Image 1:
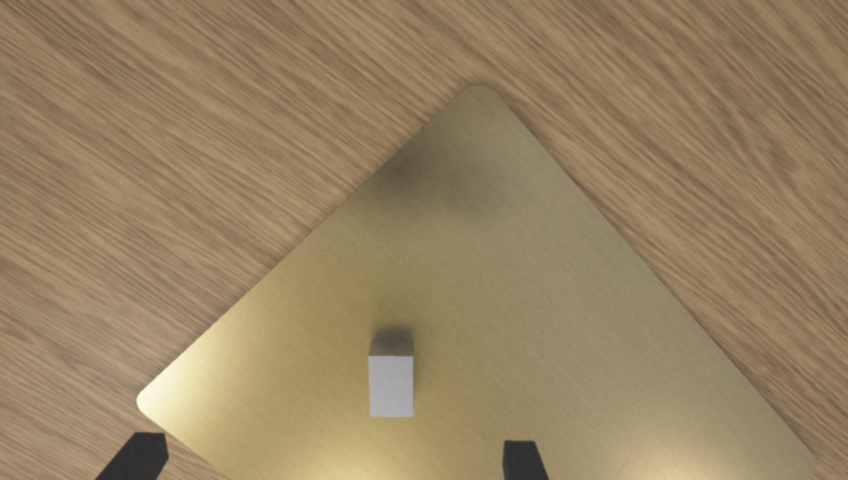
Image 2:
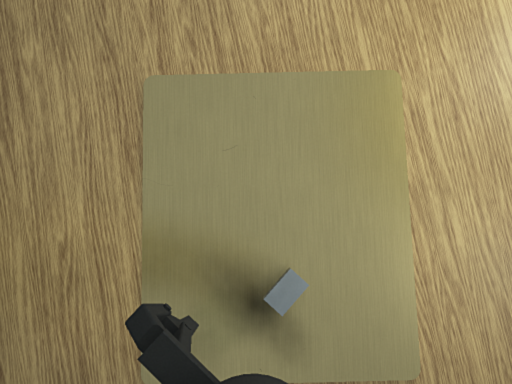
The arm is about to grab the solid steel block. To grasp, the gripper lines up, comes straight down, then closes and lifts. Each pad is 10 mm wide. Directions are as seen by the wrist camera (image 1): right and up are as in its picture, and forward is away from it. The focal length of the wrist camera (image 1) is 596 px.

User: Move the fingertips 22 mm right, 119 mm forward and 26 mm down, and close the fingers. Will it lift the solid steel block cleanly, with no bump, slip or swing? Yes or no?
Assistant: No

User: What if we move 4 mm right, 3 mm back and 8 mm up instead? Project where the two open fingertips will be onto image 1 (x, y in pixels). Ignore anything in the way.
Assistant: [178, 420] and [518, 427]

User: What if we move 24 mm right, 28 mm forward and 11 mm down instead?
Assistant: [274, 449] and [563, 456]

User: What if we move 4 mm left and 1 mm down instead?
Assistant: [154, 449] and [490, 457]

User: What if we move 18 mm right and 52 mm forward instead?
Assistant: [273, 398] and [532, 404]

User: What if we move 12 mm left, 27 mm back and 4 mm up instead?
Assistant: [73, 466] and [470, 474]

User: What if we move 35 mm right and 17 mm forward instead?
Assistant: [297, 427] and [604, 434]
